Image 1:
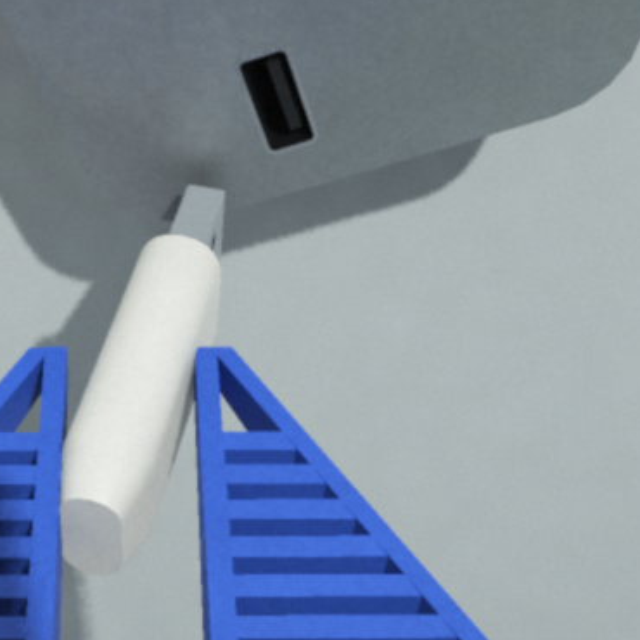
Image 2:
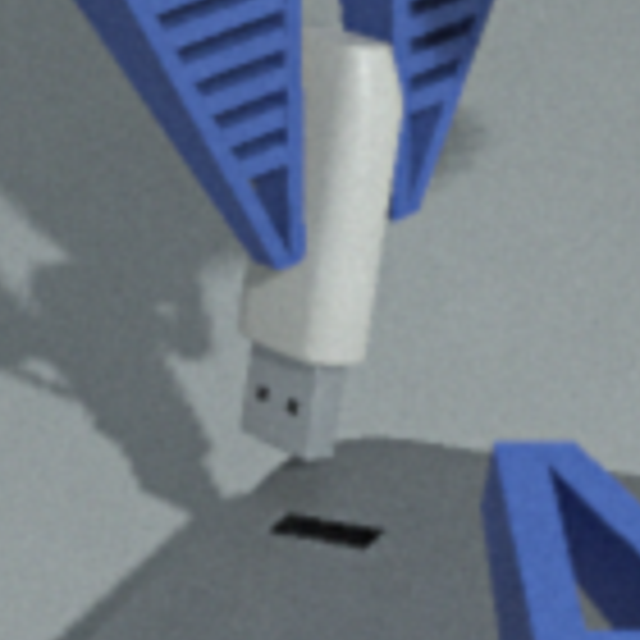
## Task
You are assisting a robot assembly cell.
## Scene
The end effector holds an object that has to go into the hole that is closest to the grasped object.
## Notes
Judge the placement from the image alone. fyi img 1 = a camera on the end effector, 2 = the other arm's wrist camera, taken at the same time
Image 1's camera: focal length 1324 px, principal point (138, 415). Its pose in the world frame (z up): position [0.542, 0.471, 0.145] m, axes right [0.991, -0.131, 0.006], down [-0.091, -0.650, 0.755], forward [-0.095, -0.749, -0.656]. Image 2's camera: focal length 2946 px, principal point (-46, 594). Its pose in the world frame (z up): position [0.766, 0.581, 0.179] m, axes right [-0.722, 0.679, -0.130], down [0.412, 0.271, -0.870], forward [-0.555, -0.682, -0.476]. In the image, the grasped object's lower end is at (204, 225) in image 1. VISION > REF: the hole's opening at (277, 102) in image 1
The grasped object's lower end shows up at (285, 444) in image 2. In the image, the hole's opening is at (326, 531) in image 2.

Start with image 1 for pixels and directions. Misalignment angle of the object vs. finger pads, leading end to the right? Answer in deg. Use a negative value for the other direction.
+15
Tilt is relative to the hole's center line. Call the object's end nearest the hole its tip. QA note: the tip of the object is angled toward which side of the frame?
Right
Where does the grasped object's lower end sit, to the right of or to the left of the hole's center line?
Left
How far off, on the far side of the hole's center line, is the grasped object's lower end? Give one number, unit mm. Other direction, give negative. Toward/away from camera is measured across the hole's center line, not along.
+14.4
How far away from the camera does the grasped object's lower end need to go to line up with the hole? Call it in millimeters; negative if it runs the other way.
-14.4
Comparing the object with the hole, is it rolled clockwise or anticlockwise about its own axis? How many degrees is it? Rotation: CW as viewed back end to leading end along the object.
Clockwise, 21°
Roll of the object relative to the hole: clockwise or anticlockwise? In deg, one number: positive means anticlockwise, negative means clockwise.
-21
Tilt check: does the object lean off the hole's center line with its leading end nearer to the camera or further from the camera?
Further
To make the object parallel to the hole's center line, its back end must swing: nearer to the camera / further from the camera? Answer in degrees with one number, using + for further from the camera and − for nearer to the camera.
+3
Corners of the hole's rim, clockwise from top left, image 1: (238, 63), (284, 49), (315, 138), (271, 151)
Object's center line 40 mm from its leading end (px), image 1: (113, 475)
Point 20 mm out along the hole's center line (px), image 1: (292, 219)
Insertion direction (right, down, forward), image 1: [-0.01, -0.75, 0.66]
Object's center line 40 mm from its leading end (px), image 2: (333, 108)
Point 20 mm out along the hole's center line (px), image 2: (314, 371)
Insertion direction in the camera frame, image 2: [0.13, 0.87, 0.48]
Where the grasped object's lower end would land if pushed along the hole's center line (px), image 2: (287, 467)
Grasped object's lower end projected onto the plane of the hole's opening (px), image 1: (203, 209)
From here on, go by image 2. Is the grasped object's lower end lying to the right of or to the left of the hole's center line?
Left
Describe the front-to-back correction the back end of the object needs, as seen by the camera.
Leaning toward the camera
